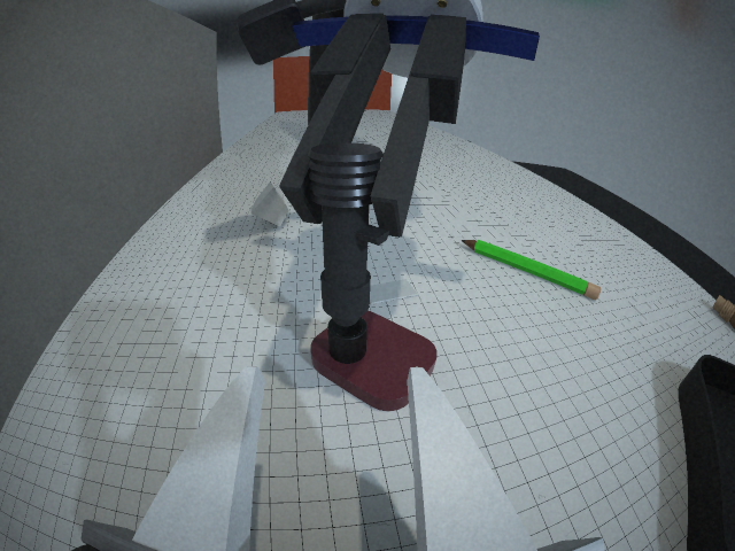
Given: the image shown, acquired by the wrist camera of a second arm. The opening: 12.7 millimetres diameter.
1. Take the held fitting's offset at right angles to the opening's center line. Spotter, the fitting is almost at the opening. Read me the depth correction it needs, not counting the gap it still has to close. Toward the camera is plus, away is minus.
-5 mm
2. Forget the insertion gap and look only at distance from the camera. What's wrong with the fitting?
Too close to the camera.
